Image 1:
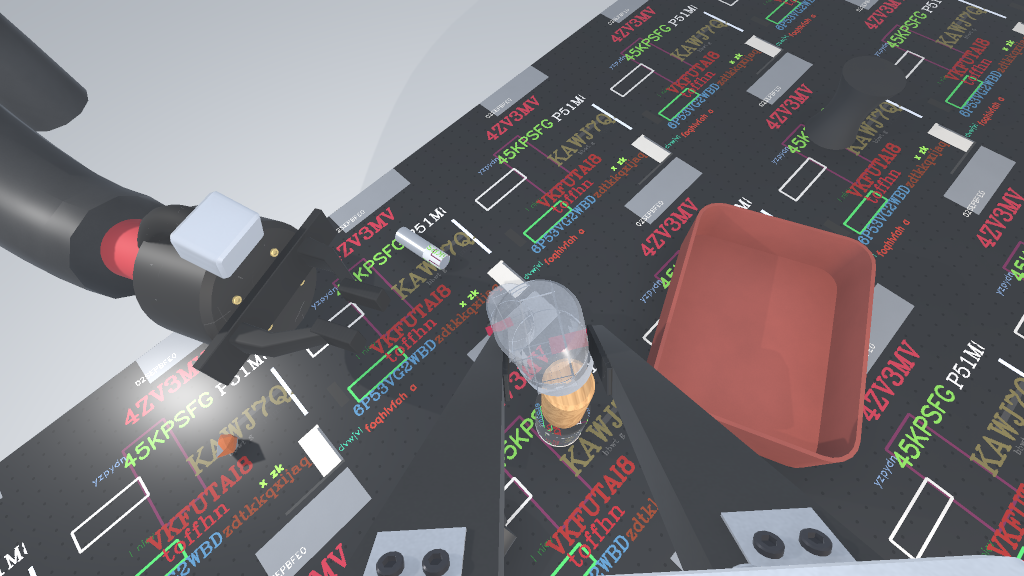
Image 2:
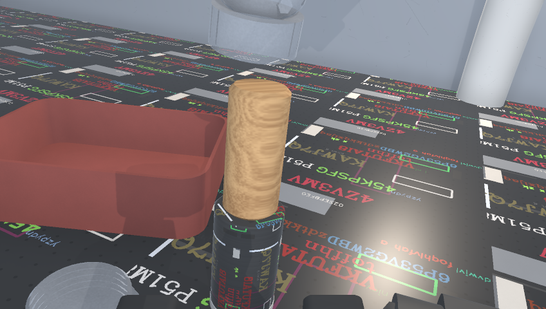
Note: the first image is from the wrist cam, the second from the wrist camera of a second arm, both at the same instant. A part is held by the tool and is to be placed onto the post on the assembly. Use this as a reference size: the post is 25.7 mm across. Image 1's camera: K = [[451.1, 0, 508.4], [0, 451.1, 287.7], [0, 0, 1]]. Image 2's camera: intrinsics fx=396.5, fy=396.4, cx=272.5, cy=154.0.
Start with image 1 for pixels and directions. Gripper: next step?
Tilt the part's upper end 10° to the right, pivoting on its bottom. Shift the part 5.9 mm to the right and 6.6 mm toward the bottom of the picture. Then push it straight on.
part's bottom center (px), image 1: [556, 360]
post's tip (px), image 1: [568, 382]
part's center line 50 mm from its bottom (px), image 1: [537, 322]
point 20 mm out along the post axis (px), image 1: [571, 371]
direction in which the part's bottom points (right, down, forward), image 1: [0.23, 0.41, 0.88]
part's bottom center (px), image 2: [252, 47]
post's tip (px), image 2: [260, 85]
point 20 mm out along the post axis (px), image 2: [265, 34]
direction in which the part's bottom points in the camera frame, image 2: [-0.17, 0.82, 0.55]
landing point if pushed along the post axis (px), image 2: [249, 89]
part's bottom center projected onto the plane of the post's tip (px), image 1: [555, 369]
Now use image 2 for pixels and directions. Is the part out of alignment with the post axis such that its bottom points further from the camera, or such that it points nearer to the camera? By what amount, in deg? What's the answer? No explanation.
further, 9°
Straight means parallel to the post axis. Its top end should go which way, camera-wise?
Away from the camera.
